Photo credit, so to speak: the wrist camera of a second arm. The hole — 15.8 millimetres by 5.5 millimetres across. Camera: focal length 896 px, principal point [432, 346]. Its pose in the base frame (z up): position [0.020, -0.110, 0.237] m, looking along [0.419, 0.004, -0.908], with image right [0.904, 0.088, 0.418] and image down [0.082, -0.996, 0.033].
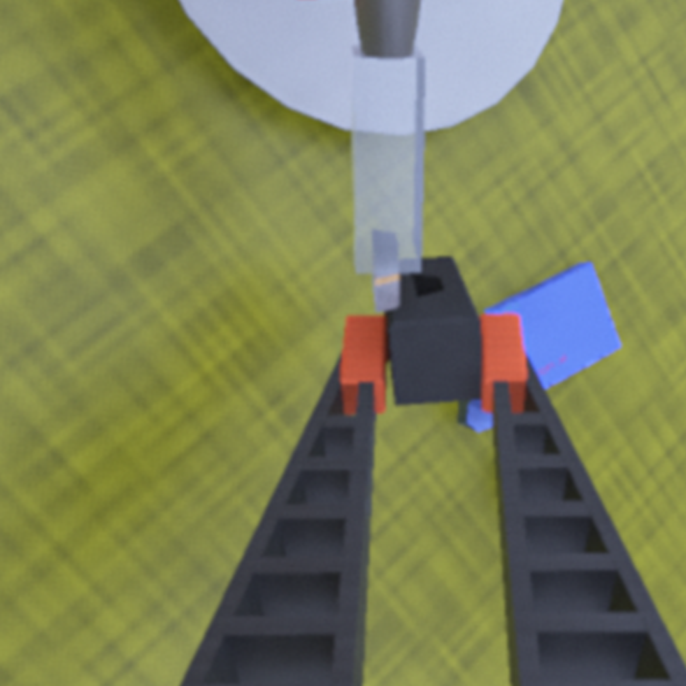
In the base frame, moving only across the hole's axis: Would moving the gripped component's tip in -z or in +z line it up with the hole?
-z
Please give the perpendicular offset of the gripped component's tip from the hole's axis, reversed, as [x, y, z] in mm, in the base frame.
[13.0, 7.6, -12.2]
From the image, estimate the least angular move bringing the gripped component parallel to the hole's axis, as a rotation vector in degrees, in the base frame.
[-4, -2, 2]
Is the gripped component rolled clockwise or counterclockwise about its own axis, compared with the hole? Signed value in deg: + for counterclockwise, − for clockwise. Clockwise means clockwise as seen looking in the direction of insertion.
0
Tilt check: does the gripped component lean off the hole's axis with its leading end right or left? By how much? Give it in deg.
left, 4°
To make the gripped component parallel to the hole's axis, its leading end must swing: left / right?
right
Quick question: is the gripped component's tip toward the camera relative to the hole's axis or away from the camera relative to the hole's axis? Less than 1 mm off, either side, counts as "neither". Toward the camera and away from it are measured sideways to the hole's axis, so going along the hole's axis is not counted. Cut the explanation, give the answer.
toward
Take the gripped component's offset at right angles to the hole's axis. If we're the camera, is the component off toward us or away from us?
toward us
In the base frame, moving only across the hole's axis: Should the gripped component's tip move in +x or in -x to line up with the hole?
+x
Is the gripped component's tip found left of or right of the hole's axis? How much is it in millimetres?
left, 8.1 mm
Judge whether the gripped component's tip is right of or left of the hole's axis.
left
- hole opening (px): [428, 284]
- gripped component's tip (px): [385, 298]
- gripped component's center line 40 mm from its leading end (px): [386, 63]
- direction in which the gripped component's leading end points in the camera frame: [-0.03, 0.91, 0.42]
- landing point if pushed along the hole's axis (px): [386, 316]
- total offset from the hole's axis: 19.4 mm
